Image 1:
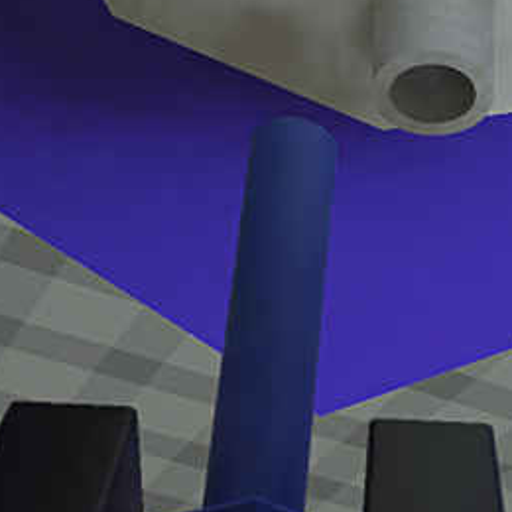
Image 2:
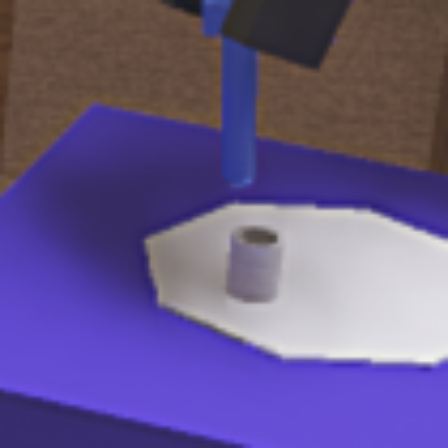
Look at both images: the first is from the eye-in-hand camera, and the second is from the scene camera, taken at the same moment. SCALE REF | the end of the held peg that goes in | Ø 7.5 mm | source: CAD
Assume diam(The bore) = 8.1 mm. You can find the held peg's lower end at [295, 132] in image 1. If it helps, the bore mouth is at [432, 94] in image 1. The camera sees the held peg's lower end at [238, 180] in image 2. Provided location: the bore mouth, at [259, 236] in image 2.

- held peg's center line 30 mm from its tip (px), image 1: [258, 462]
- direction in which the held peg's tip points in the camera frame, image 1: [0.02, -0.84, 0.53]
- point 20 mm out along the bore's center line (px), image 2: [270, 148]
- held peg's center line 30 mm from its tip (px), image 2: [239, 51]
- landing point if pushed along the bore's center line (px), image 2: [234, 213]
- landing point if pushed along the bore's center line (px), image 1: [302, 69]
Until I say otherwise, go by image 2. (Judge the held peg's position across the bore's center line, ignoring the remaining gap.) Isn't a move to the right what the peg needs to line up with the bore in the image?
Yes
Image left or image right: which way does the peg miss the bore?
Image left
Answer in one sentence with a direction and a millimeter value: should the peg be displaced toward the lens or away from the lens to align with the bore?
It should be displaced 10.8 mm toward the lens.
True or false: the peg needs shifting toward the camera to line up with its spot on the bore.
True
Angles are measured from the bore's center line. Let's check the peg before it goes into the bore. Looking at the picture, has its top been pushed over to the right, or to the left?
Left
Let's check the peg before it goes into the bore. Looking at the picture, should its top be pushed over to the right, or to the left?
Right
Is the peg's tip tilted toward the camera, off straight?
No.
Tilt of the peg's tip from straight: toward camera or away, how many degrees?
Away, 4°
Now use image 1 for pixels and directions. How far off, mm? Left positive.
12.1 mm
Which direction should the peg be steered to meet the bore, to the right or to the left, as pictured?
It should be steered to the right.
